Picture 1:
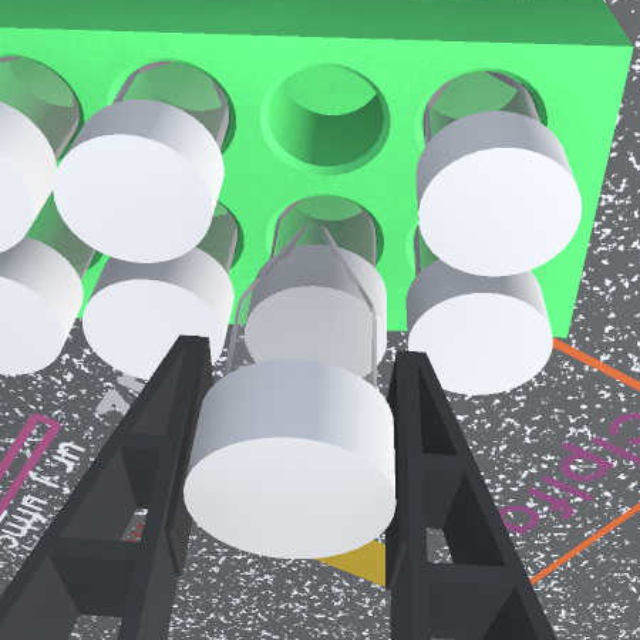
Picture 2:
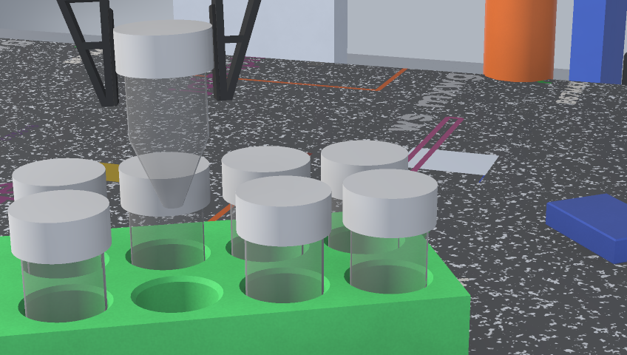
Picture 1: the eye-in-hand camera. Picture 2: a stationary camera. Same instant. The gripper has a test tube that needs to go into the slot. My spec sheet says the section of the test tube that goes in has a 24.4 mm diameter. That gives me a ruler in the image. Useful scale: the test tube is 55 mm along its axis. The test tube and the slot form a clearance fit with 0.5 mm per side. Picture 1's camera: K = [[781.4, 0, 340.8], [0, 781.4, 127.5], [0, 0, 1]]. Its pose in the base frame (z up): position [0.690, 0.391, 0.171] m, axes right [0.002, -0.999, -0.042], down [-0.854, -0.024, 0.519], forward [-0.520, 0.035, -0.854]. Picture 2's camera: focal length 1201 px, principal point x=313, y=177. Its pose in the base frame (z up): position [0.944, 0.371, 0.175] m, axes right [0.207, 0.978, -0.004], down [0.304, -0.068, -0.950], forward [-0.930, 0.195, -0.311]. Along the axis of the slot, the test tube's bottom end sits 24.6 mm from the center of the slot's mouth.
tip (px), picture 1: x=313, y=235
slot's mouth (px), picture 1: x=325, y=121
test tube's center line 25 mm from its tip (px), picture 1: x=305, y=332
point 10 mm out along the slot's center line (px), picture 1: x=322, y=146
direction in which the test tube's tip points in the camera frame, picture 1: [0.03, -0.55, 0.83]
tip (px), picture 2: x=173, y=205
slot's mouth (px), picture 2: x=177, y=293
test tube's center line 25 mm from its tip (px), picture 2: x=168, y=127
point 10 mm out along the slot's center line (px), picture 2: x=175, y=263
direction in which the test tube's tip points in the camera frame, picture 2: [0.02, 0.96, 0.28]
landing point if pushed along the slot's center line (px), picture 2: x=176, y=279
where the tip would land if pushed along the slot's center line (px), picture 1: x=321, y=165
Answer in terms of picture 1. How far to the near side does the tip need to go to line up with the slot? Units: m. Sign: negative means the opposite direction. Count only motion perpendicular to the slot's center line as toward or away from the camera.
0.0114
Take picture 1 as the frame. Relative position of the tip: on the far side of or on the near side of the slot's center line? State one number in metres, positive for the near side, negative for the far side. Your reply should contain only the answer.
-0.0114
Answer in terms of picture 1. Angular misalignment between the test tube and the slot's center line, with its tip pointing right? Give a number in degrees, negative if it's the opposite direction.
-1
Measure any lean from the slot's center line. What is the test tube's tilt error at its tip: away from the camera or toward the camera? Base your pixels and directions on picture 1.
The tip is off by 2° toward the camera.
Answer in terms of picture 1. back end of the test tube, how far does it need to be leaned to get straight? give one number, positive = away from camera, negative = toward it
-2°
